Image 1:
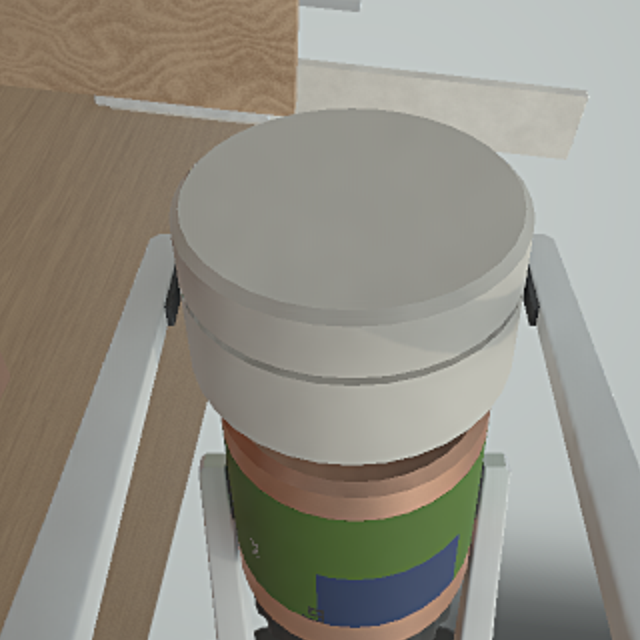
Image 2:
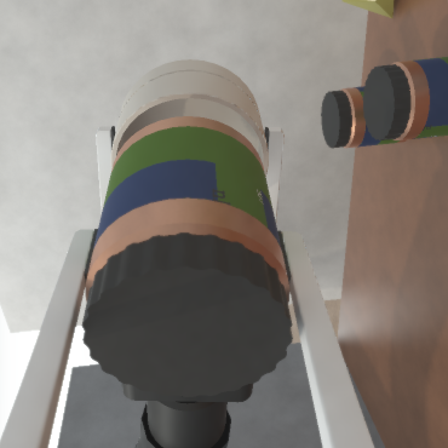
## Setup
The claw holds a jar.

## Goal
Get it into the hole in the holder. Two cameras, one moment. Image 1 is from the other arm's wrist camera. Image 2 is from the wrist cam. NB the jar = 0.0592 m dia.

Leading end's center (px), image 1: (355, 370)
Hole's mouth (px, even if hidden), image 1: (351, 329)
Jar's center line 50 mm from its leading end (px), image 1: (354, 508)
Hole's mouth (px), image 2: (189, 166)
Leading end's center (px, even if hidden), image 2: (187, 182)
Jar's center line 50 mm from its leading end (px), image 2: (187, 276)
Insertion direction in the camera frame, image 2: [0.02, -0.62, 0.78]
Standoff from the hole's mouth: 13.7 mm
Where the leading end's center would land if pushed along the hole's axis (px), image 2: (187, 163)
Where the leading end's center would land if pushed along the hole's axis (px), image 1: (355, 324)
